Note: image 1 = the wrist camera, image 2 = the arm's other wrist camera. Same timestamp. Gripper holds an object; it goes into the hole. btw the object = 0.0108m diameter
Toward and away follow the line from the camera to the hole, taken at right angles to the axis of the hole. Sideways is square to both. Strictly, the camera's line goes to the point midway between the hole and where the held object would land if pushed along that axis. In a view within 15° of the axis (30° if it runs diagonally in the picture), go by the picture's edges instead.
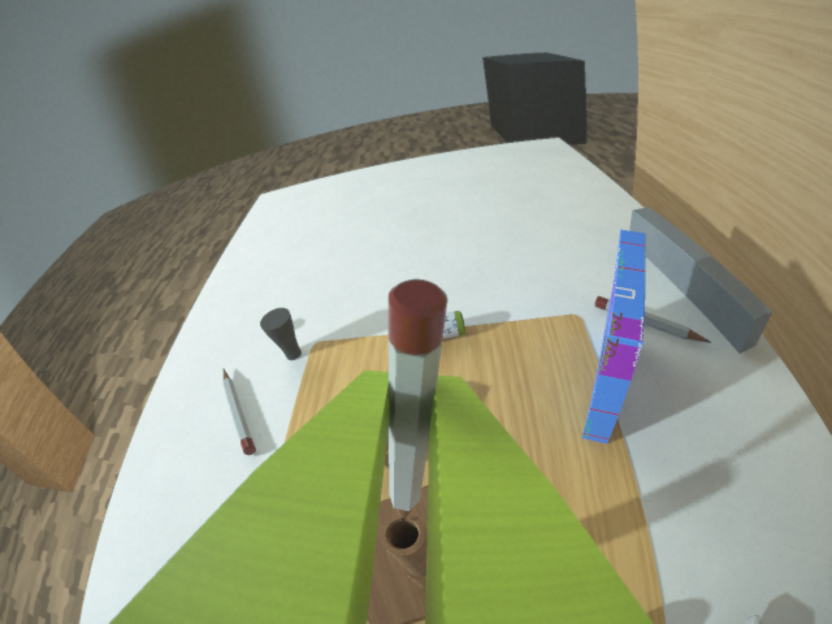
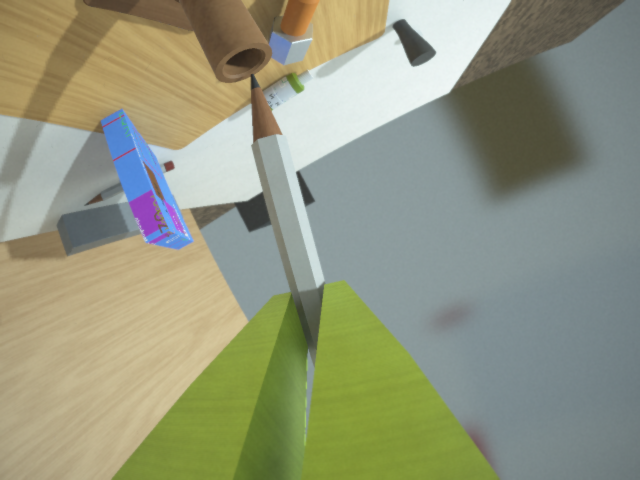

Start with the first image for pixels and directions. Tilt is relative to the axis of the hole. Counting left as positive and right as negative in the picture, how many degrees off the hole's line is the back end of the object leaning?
-11°

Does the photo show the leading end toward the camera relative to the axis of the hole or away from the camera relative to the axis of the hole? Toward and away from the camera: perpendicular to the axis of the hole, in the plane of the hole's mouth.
Away

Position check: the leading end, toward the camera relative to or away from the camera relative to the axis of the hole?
Away
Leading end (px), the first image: [403, 519]
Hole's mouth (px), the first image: [402, 534]
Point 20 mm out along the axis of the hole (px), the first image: [391, 518]
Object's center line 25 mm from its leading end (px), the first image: [404, 495]
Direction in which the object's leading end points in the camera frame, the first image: [-0.05, 0.77, 0.64]
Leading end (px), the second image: [252, 74]
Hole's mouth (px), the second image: [244, 63]
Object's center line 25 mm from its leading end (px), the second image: [270, 147]
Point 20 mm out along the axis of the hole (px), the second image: [272, 116]
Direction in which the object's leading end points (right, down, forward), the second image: [-0.25, -0.96, -0.12]
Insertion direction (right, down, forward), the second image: [-0.46, -0.88, -0.06]
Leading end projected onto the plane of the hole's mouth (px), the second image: [250, 71]
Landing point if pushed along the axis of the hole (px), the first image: [403, 520]

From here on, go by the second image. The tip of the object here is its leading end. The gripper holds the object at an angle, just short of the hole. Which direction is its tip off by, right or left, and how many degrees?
Right, 13 degrees

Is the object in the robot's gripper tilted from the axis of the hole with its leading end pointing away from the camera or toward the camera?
Toward
